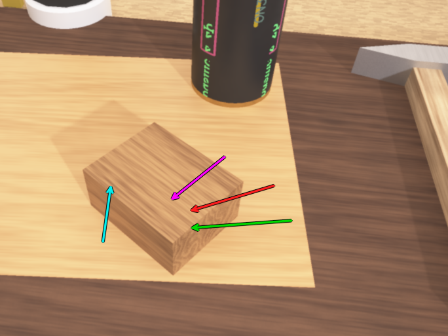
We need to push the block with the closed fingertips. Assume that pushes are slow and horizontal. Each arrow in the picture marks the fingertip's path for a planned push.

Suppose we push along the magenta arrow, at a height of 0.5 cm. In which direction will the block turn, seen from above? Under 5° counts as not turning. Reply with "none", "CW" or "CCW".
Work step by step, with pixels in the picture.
The push goes from (224, 156) to (172, 198).
In the picture, it goes mostly left.
The center of mass is at (163, 193). Projected to the push's height, it's at (163, 206).
The push's line passes through the center of mass.
Pushing left, through the center of mass, slides it with almost no turn.
Answer: none
